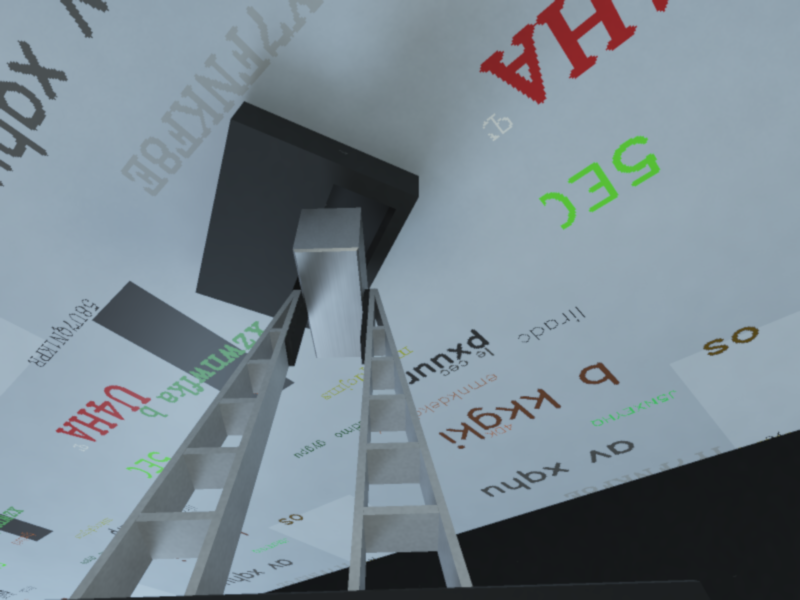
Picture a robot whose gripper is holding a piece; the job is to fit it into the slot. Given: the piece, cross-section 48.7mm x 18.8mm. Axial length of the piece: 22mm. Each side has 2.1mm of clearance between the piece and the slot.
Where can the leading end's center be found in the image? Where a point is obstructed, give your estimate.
(339, 266)

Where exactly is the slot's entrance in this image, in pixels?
(340, 252)

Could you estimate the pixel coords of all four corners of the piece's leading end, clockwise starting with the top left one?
(304, 209), (359, 208), (368, 312), (323, 313)

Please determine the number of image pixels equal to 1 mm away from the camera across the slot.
2.1

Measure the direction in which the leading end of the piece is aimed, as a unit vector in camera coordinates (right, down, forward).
[-0.02, -0.69, 0.72]

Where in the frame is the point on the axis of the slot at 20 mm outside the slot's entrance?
(332, 287)

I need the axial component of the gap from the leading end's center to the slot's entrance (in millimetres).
12.0 mm

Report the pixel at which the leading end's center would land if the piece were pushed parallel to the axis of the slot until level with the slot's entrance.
(343, 246)

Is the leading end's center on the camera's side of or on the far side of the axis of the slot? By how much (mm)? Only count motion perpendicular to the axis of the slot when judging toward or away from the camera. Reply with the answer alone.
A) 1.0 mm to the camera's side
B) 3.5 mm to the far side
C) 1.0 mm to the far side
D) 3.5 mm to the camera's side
D

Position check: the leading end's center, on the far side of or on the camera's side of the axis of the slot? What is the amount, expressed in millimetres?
camera's side, 3.5 mm

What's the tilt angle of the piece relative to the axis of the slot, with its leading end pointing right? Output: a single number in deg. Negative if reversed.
-4

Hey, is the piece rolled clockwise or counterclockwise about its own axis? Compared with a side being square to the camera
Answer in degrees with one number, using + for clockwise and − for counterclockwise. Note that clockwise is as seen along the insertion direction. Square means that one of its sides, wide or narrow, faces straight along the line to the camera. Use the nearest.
-11

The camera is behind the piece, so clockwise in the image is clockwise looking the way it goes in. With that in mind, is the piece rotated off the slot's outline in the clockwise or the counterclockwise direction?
It's rotated off in the counterclockwise direction.

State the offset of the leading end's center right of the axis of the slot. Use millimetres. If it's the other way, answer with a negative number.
0.7

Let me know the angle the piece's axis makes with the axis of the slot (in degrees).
4°
